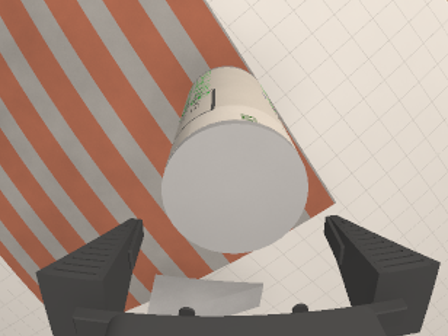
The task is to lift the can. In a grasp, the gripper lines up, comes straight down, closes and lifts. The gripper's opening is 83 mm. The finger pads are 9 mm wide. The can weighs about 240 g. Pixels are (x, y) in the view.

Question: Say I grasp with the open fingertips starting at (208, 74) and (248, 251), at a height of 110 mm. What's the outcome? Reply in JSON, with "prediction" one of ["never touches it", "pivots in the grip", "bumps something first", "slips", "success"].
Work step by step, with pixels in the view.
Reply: Way in: clear.
The fingers overlap it by 24 mm from their tips.
Width at the pads: 52 mm
Once gripped, the pads press on it head-on.
Weight: about 240 g
Center of mass: (229, 136), 2 mm horizontally from the middle of where it's gripped
The pads can hold that.
Answer: {"prediction": "success"}
